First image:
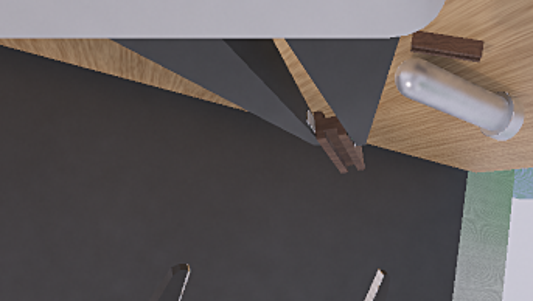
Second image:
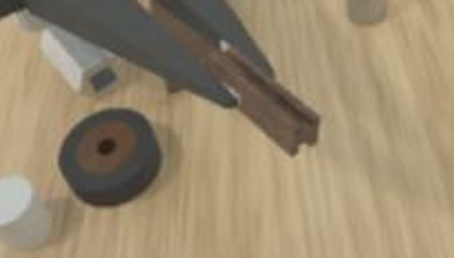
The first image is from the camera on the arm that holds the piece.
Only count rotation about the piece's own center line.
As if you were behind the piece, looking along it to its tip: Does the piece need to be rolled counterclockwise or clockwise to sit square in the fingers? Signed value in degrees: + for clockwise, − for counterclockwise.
+11
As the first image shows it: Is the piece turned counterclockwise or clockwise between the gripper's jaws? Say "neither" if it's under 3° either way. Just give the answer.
counterclockwise
